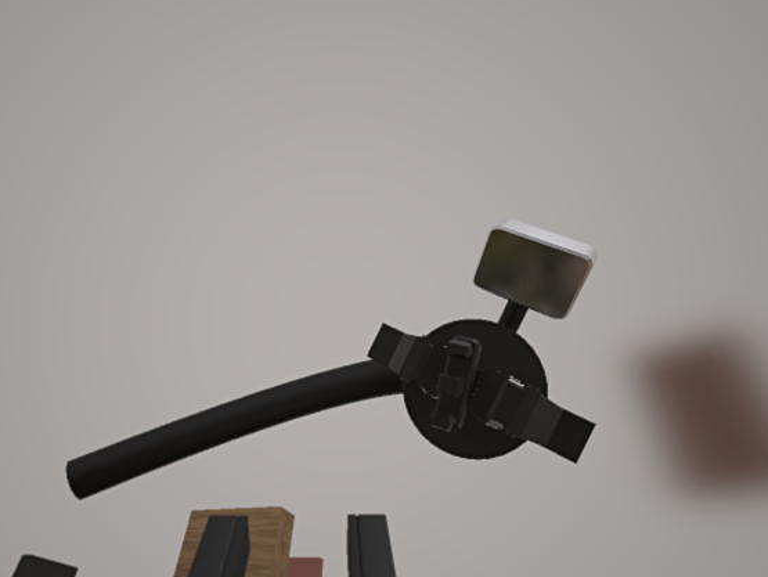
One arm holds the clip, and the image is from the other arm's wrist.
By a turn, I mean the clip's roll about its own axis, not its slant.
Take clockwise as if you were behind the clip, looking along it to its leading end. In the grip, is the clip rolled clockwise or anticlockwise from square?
clockwise

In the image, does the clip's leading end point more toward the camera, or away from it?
toward

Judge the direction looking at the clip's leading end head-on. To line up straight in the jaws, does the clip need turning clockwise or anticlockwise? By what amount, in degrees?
clockwise, 12°

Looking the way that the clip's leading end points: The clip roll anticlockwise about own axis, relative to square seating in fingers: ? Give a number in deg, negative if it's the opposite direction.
-12

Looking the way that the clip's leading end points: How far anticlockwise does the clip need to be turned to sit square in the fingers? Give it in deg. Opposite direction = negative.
12
